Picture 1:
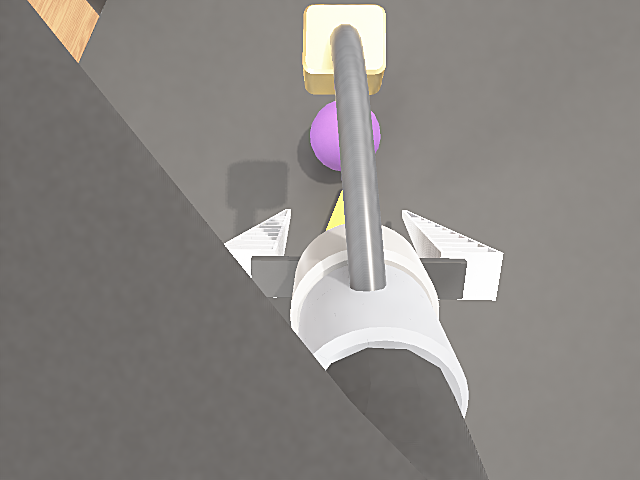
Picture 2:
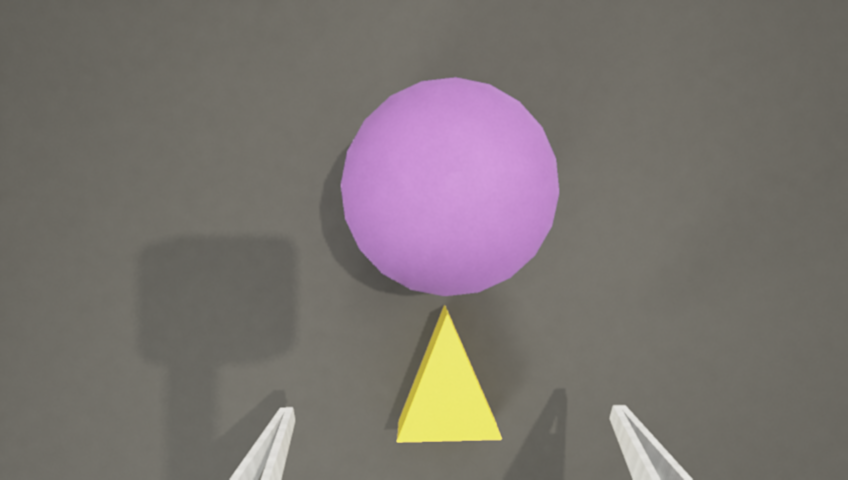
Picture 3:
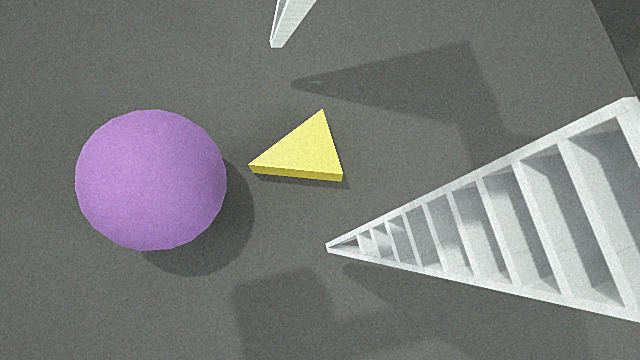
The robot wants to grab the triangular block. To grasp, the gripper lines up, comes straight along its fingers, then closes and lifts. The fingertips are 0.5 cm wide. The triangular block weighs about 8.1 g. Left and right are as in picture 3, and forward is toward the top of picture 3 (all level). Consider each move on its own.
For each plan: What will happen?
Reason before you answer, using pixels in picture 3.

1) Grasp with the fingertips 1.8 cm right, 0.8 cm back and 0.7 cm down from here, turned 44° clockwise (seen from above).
Open fingertips: (293, 254) and (389, 79)
Their height above the table: 1.9 cm
Way in: clear.
Between the pads: nothing. They close 0.4 cm short of it.
Answer: The fingers miss it, and close on air.

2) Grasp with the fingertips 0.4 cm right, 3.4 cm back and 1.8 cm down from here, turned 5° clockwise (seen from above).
Open fingertips: (295, 132) and (330, 330)
Their height above the table: 0.8 cm
Way in: a finger hits the triangular block at (305, 122).
Answer: A finger hits the triangular block on the way in.

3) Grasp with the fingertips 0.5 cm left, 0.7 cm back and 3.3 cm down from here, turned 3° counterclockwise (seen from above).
Open fingertips: (267, 95) and (323, 262)
Their height above the table: -0.7 cm
Way in: a finger hits the table at (334, 258).
Answer: A finger hits the table on the way in.
